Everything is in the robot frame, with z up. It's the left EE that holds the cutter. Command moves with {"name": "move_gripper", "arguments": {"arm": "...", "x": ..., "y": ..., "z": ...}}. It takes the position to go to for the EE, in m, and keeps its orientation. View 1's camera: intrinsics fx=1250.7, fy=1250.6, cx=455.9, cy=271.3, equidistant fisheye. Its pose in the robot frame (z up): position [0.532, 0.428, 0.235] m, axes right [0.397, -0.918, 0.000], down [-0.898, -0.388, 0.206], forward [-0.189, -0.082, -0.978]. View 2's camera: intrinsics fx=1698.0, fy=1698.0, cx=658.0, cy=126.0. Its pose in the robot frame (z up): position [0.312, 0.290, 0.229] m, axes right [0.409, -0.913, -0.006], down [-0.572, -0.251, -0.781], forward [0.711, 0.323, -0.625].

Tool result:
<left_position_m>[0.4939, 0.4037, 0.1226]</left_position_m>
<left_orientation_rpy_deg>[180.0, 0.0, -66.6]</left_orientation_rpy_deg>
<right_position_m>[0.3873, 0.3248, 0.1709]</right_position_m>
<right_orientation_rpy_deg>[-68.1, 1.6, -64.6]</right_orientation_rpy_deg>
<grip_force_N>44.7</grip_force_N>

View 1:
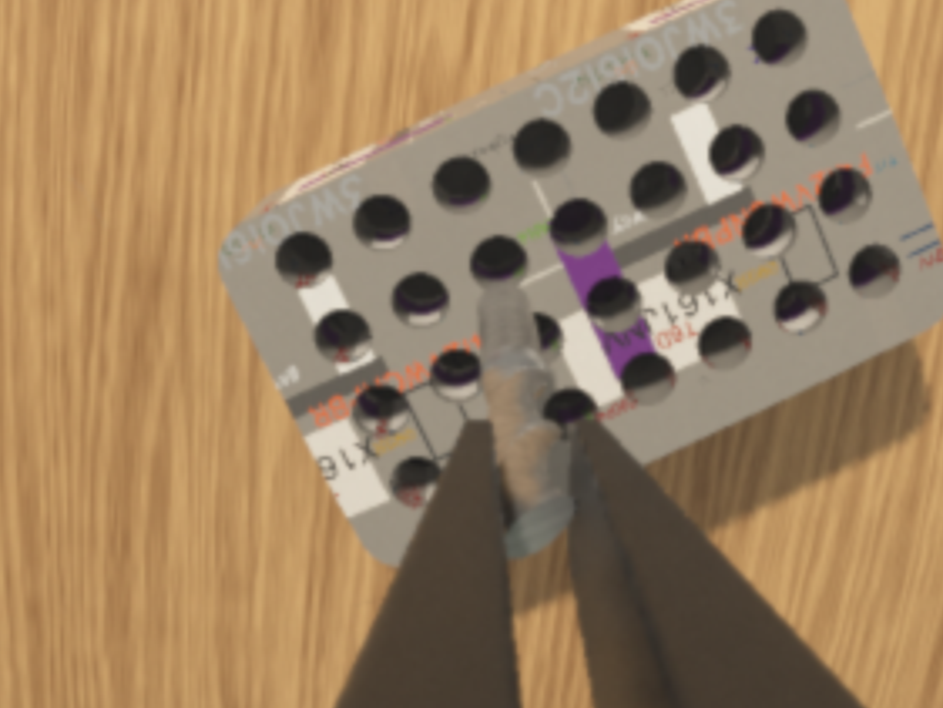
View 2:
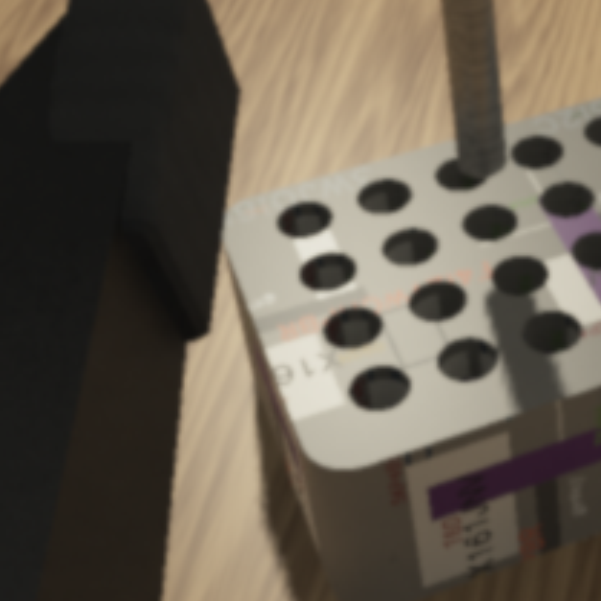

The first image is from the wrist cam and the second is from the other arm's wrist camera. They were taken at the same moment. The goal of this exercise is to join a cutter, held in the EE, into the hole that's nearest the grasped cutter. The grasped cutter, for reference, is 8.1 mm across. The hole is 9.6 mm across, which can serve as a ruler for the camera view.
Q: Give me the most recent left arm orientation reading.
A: [180.0, 0.0, -66.6]
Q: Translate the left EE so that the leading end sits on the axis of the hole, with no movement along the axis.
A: {"name": "move_gripper", "arguments": {"arm": "left", "x": 0.4970, "y": 0.4052, "z": 0.1226}}
